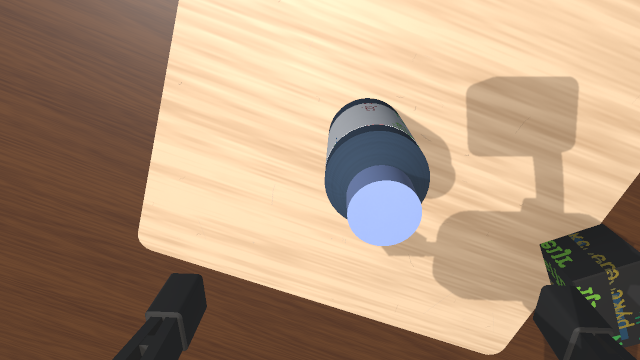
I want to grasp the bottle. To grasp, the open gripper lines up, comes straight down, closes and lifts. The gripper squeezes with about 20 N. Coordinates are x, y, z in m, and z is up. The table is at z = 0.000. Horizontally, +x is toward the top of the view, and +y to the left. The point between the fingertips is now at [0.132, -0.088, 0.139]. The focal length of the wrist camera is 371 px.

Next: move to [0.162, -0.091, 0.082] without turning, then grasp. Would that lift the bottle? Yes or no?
No
